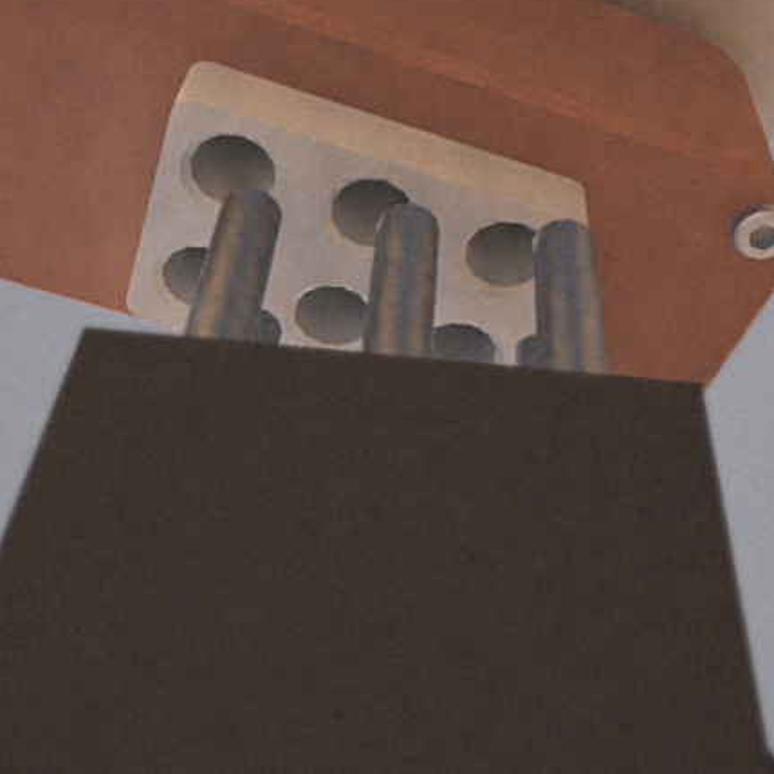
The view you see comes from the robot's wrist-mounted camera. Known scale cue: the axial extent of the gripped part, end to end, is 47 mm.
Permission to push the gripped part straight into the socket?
No. Tilt the gripped part's back end 2 deg toward the viewer, pivoting on its leading end. Twist it 14 deg clockwise, as seen from its back end. Move the gripped part 4.4 mm to the left and 4.6 mm away from the viewer. Then guide it straight in.

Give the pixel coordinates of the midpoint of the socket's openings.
(351, 272)

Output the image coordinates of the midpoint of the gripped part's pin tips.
(402, 286)

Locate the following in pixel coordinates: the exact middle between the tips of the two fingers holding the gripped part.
(363, 710)

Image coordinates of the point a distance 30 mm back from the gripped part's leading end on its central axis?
(372, 611)

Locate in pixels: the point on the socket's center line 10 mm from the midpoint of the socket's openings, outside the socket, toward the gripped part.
(339, 348)

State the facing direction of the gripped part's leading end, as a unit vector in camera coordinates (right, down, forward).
[0.02, -0.66, 0.75]

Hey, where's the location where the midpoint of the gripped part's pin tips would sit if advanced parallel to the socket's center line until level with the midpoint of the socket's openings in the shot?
(407, 236)
